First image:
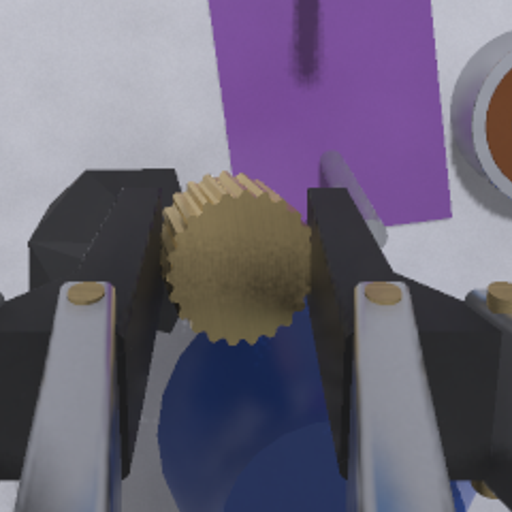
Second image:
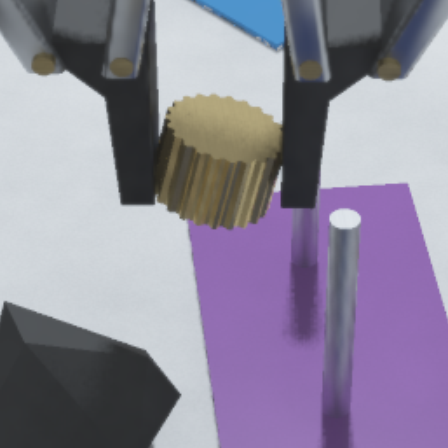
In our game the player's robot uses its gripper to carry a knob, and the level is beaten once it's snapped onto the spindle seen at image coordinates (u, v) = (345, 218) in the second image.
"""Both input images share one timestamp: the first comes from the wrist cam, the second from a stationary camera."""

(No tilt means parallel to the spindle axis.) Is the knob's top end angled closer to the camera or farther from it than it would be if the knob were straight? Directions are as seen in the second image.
It's angled farther from the camera.
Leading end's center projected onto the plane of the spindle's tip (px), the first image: (223, 229)
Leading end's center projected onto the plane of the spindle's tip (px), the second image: (209, 212)
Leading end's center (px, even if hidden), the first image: (223, 239)
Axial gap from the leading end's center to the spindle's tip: 5.2 mm
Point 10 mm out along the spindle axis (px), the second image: (346, 181)
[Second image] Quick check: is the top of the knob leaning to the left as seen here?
No.
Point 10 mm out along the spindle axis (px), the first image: (381, 256)
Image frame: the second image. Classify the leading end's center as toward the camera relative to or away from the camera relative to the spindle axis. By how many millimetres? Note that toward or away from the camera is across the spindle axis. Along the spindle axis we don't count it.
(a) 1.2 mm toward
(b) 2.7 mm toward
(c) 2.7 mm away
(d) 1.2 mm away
d
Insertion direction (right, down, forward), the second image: [0.00, 0.78, 0.62]
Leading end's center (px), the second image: (209, 193)
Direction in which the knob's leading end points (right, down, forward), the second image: [-0.23, 0.81, 0.55]
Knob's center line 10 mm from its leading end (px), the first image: (235, 255)
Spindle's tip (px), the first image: (370, 236)
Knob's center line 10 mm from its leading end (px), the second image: (219, 153)
